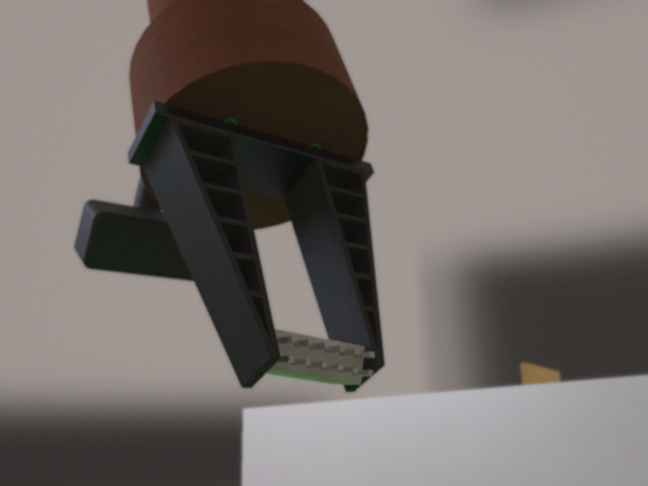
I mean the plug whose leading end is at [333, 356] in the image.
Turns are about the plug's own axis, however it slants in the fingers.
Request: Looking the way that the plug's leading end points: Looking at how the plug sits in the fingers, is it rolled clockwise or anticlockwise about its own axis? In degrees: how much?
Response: Anticlockwise, 5°
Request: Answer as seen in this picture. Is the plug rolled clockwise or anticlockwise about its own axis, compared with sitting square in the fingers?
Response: Clockwise
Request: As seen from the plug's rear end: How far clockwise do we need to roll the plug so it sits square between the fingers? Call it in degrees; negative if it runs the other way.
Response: 5
